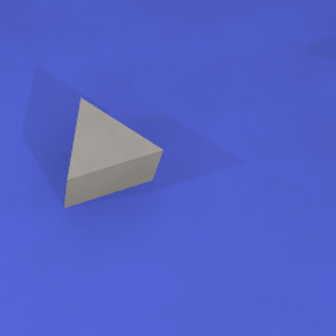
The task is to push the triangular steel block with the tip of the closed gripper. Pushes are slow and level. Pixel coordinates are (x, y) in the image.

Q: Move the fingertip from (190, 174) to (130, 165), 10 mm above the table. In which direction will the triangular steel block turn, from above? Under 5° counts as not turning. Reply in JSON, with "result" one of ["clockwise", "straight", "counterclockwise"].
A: {"result": "straight"}
